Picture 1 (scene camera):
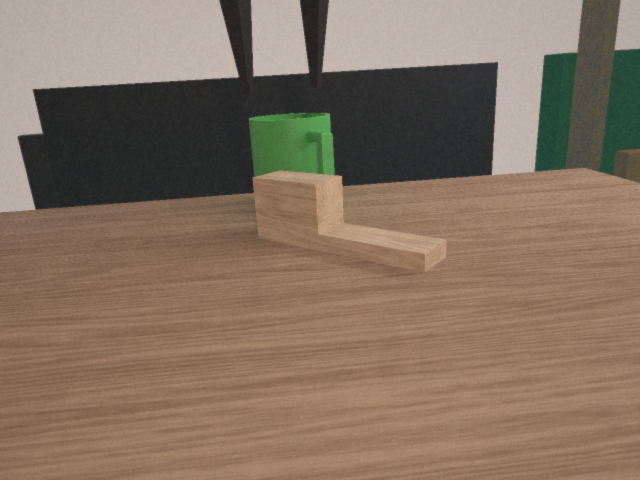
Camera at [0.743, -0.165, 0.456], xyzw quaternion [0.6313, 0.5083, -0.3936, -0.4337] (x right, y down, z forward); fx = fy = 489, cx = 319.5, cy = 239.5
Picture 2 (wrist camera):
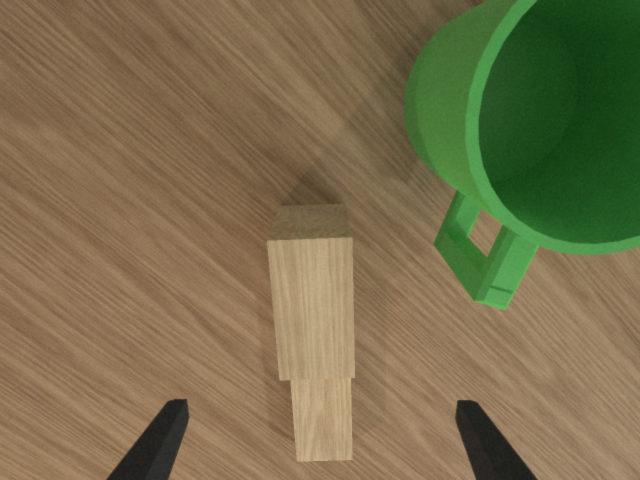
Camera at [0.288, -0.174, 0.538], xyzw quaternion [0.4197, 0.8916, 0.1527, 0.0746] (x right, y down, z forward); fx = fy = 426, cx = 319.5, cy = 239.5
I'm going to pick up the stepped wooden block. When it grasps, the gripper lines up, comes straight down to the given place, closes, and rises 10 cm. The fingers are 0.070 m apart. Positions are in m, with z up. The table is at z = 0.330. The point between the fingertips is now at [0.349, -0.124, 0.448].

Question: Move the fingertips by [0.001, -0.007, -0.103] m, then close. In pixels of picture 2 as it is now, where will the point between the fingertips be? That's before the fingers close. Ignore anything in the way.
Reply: [309, 251]

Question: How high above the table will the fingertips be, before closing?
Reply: 0.015 m

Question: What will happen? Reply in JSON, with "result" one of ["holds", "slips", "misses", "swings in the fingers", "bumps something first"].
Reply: {"result": "holds"}

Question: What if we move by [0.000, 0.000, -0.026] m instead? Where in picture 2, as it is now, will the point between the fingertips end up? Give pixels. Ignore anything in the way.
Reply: [322, 350]
